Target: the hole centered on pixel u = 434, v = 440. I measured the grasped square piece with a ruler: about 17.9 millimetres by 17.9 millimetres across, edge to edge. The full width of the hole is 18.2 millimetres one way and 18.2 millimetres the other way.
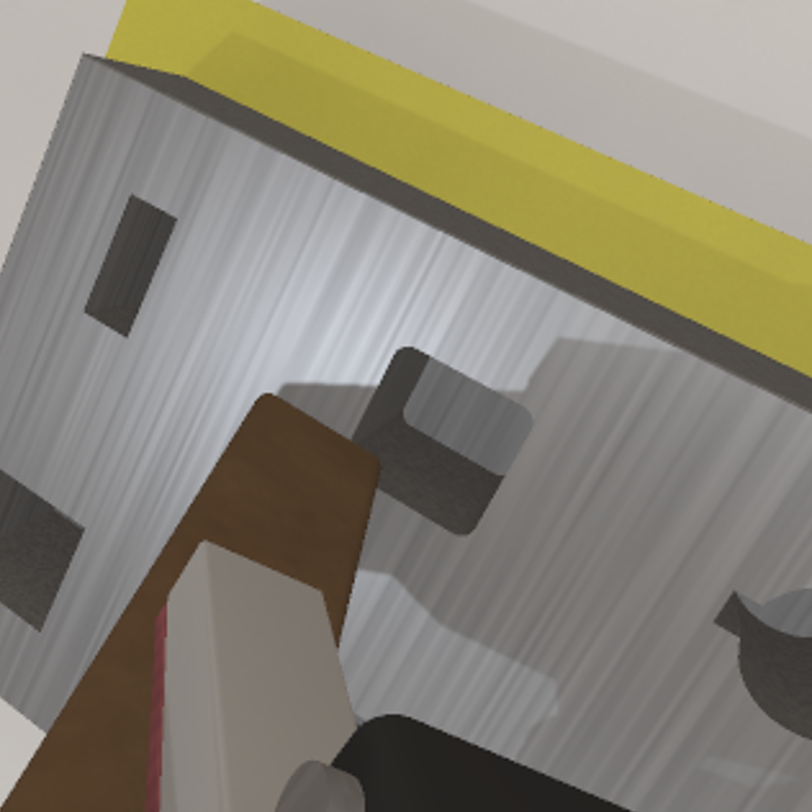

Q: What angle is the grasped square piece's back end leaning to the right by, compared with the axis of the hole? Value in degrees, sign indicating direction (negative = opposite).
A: +10
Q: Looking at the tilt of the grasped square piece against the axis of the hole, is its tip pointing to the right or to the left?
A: left
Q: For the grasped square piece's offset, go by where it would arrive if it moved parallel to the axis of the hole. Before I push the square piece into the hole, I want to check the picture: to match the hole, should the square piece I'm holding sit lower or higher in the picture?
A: higher
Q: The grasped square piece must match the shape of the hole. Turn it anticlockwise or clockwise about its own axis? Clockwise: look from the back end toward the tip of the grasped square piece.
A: anticlockwise
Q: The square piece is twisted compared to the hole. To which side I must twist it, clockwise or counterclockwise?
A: Counterclockwise
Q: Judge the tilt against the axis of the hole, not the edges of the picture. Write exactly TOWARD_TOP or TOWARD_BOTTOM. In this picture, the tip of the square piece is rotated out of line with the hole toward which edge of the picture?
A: TOWARD_TOP
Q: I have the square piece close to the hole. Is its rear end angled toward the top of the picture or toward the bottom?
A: Bottom
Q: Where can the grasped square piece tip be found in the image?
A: (290, 479)
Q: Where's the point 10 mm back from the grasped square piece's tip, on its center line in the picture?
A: (275, 513)
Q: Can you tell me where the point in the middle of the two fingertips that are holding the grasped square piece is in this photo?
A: (163, 722)
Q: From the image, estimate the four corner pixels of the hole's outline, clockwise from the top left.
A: (401, 340), (539, 415), (467, 542), (337, 464)
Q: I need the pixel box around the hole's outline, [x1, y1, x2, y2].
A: [337, 340, 539, 542]
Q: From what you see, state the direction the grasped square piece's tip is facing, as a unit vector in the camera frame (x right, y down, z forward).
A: [0.27, -0.25, 0.93]
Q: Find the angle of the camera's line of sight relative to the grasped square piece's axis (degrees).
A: 26
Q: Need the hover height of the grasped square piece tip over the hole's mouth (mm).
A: 2
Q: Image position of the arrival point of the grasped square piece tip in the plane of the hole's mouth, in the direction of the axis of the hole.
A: (296, 474)
